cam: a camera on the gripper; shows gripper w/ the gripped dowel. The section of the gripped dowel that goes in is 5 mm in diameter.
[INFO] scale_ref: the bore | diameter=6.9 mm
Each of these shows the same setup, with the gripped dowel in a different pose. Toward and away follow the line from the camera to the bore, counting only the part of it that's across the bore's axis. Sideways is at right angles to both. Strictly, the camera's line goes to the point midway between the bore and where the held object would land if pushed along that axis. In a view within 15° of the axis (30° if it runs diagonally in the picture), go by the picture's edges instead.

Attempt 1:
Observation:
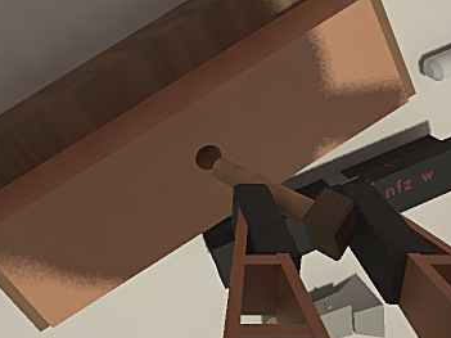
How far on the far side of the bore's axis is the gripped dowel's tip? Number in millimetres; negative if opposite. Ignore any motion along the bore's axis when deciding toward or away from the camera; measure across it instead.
-2.2

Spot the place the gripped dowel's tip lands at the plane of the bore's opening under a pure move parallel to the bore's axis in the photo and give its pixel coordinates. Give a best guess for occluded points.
[206, 149]

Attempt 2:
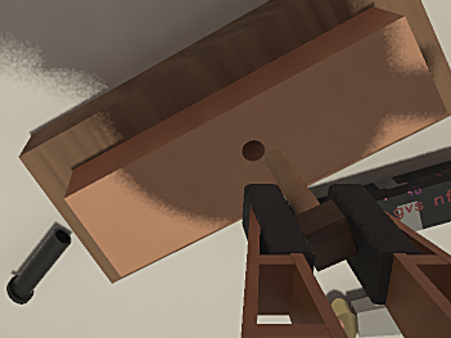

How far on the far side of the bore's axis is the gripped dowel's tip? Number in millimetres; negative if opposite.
-9.8

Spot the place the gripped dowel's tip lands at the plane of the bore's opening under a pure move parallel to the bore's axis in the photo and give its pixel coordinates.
[251, 117]

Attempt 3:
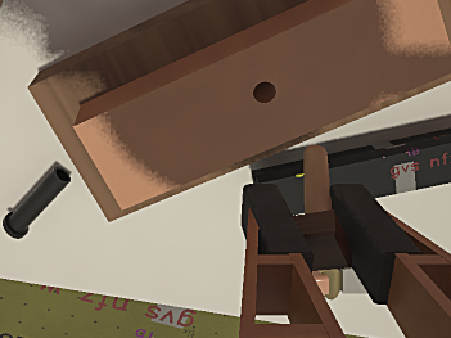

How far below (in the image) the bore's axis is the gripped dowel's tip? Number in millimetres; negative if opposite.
2.7

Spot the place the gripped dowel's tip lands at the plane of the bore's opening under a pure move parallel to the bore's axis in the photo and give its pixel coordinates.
[276, 100]

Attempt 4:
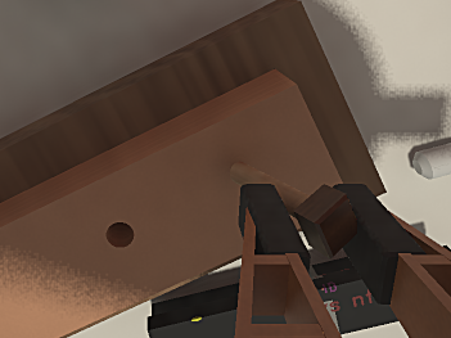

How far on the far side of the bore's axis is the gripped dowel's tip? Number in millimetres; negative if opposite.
-13.2

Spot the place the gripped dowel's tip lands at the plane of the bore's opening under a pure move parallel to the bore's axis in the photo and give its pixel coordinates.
[237, 169]

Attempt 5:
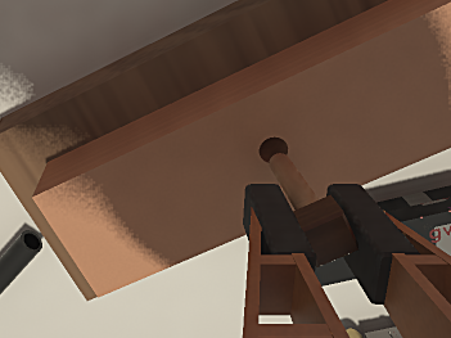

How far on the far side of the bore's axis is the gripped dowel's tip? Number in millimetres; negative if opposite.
3.5

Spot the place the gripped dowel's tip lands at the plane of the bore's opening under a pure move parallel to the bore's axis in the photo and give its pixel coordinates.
[279, 162]

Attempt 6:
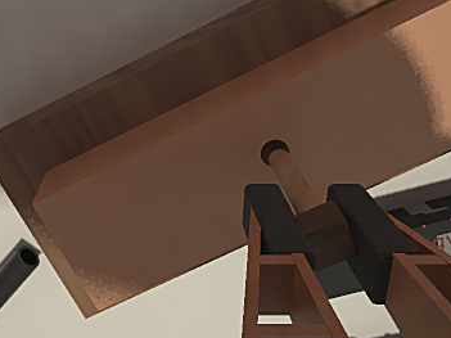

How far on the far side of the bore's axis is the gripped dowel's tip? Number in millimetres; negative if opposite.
1.6

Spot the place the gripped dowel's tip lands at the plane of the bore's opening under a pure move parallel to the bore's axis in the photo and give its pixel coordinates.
[278, 158]
